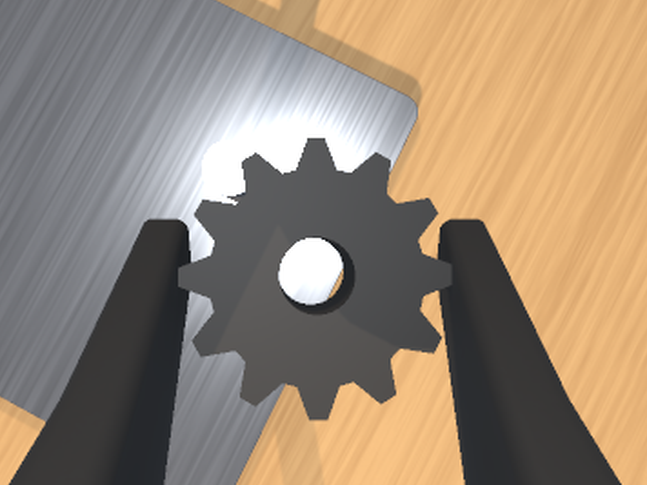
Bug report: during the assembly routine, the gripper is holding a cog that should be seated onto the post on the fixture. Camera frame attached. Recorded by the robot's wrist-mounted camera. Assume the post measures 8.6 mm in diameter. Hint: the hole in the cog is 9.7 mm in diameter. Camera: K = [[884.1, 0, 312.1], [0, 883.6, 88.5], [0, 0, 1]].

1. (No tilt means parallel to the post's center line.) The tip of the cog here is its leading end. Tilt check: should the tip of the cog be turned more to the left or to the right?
right
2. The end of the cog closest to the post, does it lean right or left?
It leans left.
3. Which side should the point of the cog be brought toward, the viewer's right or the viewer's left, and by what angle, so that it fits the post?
The viewer's right, 2.8°
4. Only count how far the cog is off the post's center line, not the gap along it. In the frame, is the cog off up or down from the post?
down
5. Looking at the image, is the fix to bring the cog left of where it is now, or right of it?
The fix is to bring it left.
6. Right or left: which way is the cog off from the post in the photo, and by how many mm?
Right, 12.3 mm
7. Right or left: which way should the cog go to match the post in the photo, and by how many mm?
Left, 12.3 mm
